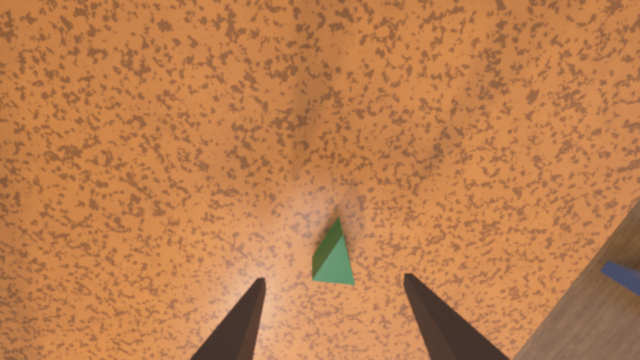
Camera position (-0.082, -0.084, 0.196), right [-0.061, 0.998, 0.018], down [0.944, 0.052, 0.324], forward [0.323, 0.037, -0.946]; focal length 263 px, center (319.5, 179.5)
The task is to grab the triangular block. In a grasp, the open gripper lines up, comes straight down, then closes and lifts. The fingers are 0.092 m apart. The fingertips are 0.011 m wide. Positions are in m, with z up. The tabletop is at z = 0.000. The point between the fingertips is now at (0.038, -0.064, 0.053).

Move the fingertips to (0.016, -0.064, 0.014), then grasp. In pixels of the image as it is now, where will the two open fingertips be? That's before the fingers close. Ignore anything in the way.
(274, 225) and (391, 222)

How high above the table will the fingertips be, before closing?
0.014 m

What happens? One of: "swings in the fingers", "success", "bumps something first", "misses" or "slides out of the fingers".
success

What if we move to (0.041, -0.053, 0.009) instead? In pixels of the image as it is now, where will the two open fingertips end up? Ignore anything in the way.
(288, 250) and (398, 246)

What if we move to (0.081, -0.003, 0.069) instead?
(354, 356) and (490, 352)
